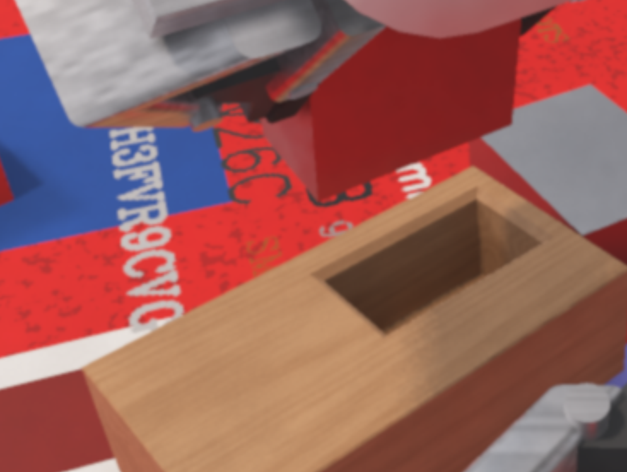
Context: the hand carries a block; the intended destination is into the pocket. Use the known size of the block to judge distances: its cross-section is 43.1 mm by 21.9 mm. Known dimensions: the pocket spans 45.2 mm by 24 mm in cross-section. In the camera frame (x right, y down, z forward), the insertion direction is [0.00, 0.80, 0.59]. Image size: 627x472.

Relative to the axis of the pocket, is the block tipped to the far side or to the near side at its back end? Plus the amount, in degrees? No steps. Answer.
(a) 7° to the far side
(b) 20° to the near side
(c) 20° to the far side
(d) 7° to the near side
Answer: d
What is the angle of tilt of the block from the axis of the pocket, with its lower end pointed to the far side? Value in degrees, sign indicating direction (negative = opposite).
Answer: 7
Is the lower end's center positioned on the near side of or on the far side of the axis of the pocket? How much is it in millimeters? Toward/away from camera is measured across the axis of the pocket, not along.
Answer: 11 mm to the near side
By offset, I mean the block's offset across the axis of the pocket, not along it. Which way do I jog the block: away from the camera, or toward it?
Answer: away
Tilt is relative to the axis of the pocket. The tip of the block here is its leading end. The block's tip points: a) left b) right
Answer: a
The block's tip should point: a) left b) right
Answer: b
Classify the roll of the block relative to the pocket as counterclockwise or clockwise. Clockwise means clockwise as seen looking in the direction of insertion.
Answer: Clockwise
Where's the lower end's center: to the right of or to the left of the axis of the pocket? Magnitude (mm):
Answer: 7 mm left
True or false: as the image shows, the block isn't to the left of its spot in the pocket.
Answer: False
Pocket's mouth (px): [434, 255]
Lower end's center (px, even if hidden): [390, 131]
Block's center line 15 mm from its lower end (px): [389, 69]
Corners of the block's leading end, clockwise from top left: [266, 137], [451, 72], [508, 126], [319, 201]
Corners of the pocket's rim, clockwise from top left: [322, 274], [476, 192], [542, 236], [386, 329]
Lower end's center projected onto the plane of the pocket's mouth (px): [406, 290]
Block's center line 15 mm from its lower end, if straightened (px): [383, 64]
